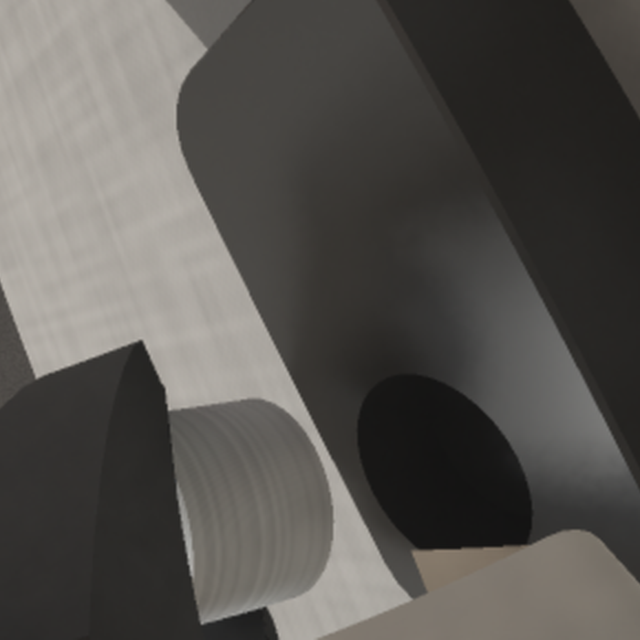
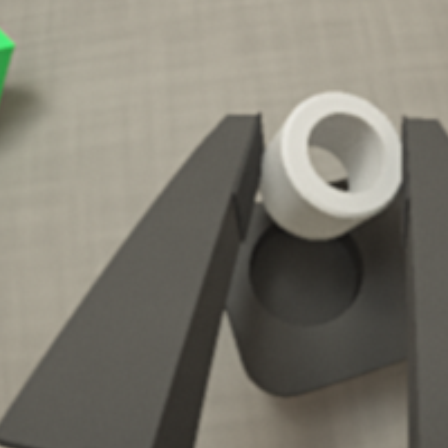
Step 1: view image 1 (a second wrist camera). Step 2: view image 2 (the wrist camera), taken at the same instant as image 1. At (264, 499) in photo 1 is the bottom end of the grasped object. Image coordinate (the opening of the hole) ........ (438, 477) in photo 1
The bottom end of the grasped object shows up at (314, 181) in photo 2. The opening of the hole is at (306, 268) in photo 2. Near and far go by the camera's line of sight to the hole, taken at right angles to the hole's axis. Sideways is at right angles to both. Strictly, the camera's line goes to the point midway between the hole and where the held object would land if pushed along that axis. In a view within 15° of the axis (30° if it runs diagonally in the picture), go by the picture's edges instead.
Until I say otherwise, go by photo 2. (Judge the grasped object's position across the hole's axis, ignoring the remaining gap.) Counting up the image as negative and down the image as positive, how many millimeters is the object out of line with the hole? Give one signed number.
-18.3 mm

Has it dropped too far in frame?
No

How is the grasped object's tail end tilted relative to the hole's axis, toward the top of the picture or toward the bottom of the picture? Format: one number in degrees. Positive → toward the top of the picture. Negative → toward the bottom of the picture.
-1

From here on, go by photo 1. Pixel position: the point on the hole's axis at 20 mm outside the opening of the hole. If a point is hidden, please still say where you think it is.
(319, 556)

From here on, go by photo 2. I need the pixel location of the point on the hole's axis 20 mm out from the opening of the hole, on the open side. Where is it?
(311, 251)

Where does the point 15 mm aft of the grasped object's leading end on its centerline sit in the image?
(337, 160)

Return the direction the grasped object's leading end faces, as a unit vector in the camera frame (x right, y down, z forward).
[-0.37, 0.27, 0.89]

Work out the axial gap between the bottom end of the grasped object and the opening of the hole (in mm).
13.9

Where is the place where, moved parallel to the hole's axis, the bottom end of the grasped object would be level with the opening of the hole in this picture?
(310, 199)

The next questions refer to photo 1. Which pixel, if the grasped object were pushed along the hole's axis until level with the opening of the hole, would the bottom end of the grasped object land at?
(342, 455)
